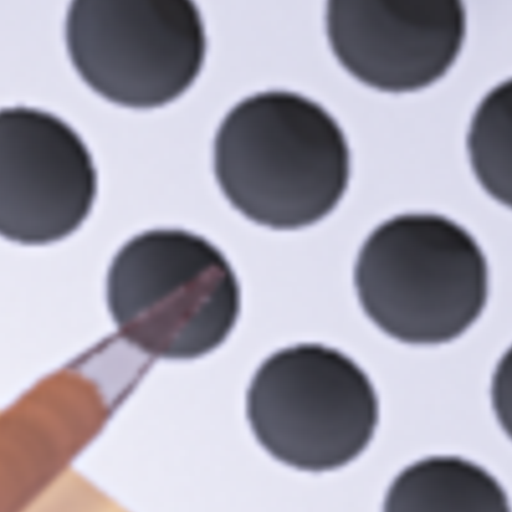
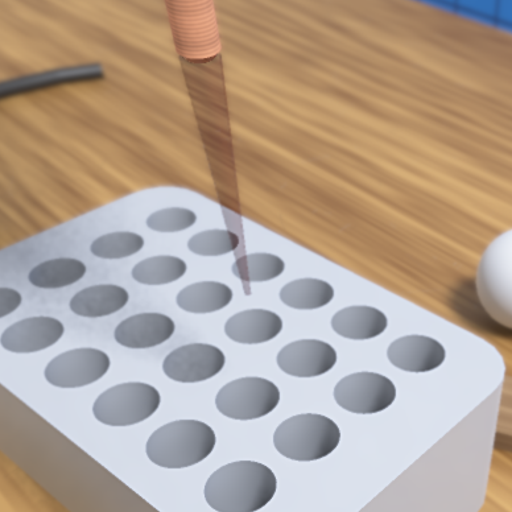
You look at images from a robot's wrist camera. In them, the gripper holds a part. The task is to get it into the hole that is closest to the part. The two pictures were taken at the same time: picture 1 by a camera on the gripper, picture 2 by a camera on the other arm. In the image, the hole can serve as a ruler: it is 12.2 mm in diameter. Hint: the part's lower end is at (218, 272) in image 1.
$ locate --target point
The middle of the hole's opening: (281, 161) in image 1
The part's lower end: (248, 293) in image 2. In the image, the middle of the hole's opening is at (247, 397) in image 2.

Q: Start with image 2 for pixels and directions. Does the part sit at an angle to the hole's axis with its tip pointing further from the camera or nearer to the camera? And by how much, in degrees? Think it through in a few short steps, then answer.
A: Tip at (248, 293)
30 mm back along its center line: (211, 114)
If it were straight, that would be at (214, 102)
The difference has a component of 9.8 px nearer to the camera
At about 3.16 px/mm, that's 9.8 / 3.16 = 3.1 mm
Its back end leans asin(3.1 / 30) = 6° that way, so its tip points further from the camera
Answer: Further, 6°
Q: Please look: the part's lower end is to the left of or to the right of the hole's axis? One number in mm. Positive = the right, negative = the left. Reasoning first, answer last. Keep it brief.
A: Tip at (248, 293), hole at (247, 397)
Gap along the axis ≈ 24.9 mm
Pushed straight in, it lands at (267, 404)
Its miss has a component of 18.1 px to the right
Scale that way ≈ 5.37 px/mm
Offset = 18.1 / 5.37 = 3.4 mm
Answer: 3.4
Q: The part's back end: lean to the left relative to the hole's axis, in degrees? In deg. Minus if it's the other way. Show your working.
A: Tip at (248, 293)
30 mm back along its center line: (211, 114)
If it were straight, that would be at (214, 102)
The difference has a component of 5.0 px to the left
At about 7.81 px/mm, that's 5.0 / 7.81 = 0.6 mm
Its back end leans asin(0.6 / 30) = 1° that way, so its tip points to the right
Answer: 1
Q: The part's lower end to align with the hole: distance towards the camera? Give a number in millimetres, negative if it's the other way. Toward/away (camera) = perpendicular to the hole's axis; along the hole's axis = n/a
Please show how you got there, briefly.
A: Image 2: tip at (248, 293), hole at (247, 397)
Image 1: tip at (218, 272), hole at (281, 161)
Let g be the gap along the axis, d the offset away from image 2's camera, and s the offset to the right in image 2
s ≈ 3.4 mm
In image 2 it looks 16.7 mm out along the axis: 0.74 g + 0.67 d - 0.01 s = 16.7
In image 1 it looks 10.1 mm out along the axis: 0.24 g - 0.75 d + 0.62 s = 10.1
Solving: g = 25.0 mm, d = -2.7 mm
Answer: -2.7
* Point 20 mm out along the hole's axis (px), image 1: (248, 209)
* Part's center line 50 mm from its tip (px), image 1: (7, 464)
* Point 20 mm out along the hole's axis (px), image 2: (230, 311)
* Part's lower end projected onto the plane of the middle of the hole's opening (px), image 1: (262, 205)
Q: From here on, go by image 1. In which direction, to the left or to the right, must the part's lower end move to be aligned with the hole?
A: Right
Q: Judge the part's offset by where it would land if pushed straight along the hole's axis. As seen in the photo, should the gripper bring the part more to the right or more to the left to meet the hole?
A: It should bring it more to the right.
